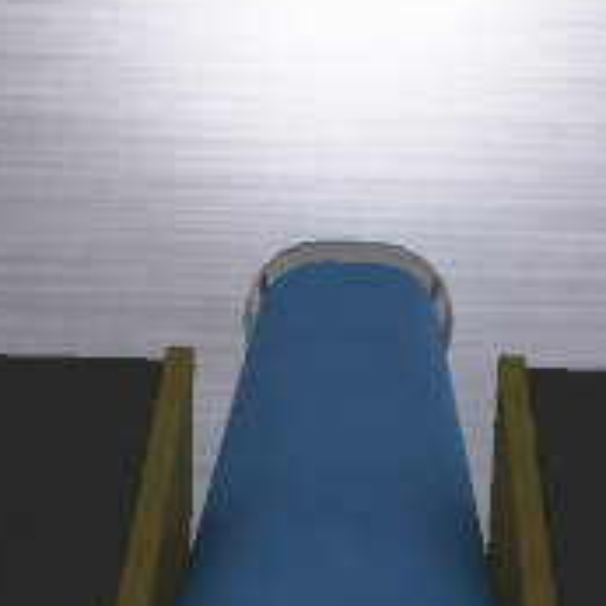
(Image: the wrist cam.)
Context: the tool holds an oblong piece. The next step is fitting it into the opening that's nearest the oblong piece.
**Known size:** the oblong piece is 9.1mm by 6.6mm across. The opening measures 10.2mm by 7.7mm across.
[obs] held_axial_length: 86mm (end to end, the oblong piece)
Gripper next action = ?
It's lined up and straight, so slide it straight in.

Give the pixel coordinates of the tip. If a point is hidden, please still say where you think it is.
[347, 326]

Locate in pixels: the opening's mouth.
[348, 321]

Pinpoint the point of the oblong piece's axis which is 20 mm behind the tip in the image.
[344, 417]

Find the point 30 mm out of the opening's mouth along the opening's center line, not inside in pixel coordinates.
[343, 469]

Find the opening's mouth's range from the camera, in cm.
11.1 cm

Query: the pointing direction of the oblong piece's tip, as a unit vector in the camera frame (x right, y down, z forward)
[-0.04, 0.02, 1.00]

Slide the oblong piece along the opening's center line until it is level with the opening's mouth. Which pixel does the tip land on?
[347, 317]

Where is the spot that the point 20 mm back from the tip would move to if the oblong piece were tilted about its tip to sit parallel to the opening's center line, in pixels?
[344, 417]

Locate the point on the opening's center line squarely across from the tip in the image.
[347, 330]
